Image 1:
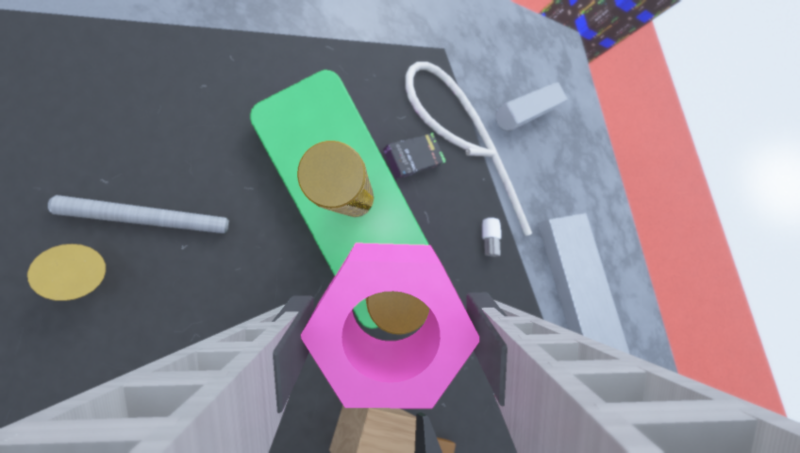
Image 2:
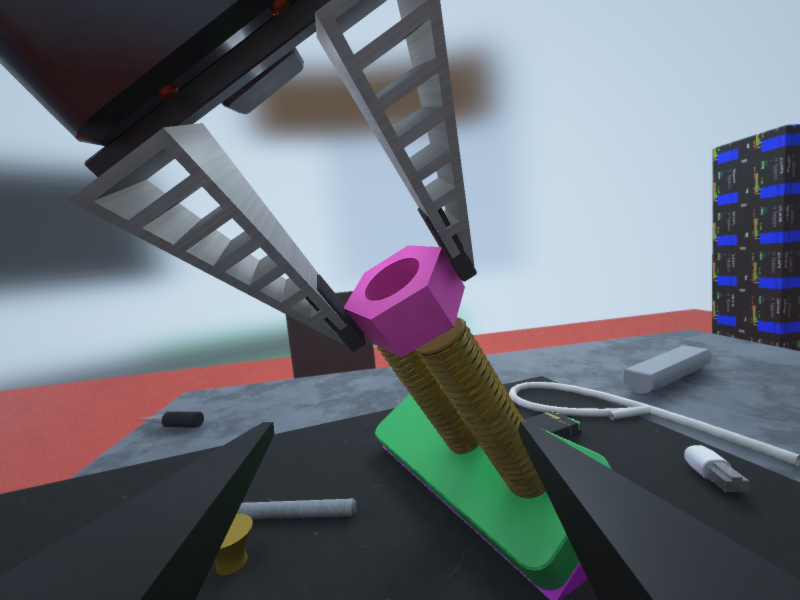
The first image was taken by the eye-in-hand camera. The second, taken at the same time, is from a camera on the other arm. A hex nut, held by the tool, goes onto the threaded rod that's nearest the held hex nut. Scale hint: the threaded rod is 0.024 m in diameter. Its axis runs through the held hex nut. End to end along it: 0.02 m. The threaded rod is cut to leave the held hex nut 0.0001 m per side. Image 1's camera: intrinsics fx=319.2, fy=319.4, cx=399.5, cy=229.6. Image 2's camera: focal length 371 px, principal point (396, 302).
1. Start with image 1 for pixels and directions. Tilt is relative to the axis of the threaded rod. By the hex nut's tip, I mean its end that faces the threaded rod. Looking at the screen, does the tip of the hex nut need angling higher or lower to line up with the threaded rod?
Lower

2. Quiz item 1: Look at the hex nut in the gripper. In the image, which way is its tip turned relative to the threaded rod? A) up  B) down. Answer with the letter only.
A

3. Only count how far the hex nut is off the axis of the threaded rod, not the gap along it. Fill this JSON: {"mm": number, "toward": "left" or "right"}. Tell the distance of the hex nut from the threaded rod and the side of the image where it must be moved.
{"mm": 3.4, "toward": "right"}

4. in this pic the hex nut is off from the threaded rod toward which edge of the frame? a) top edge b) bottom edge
a

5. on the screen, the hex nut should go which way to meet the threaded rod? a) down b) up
a

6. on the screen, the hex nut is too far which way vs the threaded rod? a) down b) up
b
